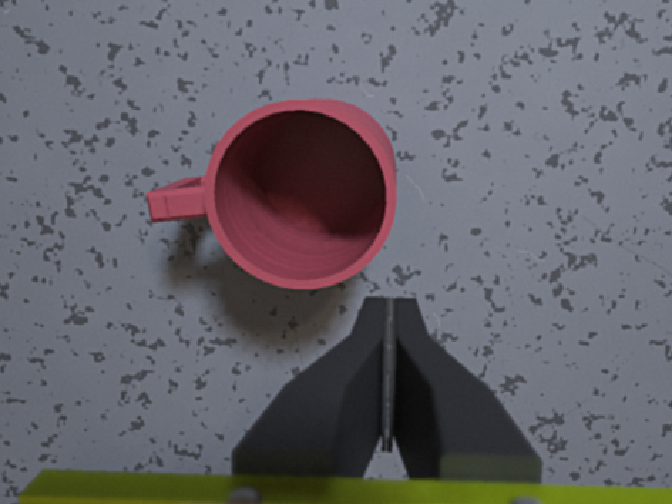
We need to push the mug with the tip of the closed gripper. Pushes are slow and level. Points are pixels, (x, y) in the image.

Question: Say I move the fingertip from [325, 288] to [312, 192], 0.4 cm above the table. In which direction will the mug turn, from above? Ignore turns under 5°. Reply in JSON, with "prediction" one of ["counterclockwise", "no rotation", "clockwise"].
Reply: {"prediction": "no rotation"}
